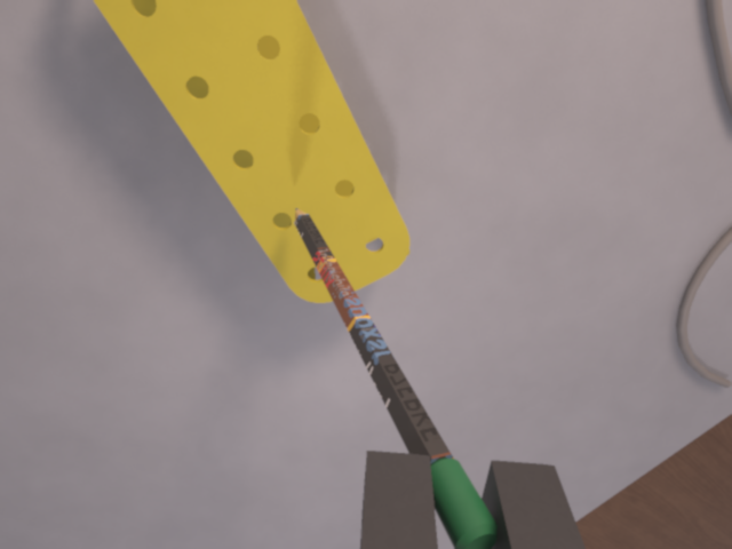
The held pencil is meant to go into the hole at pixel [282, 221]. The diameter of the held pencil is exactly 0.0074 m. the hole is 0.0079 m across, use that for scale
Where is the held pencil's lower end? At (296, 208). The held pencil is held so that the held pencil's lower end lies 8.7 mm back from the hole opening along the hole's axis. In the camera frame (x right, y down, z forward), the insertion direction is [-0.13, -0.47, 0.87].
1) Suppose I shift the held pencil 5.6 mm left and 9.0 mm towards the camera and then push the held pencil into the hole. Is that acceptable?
Not yet. That move goes the wrong way. Swing the held pencil's rear end 11 degrees left, pivoting on its leading end. Move the held pencil 5.6 mm left and 9.0 mm away from the camera. Then slide it straight in.
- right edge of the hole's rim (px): (291, 221)
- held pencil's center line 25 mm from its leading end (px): (310, 234)
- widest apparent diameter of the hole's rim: 19 px
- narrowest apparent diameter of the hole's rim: 17 px
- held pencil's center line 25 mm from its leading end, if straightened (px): (296, 234)
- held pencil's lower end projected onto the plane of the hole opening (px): (296, 201)
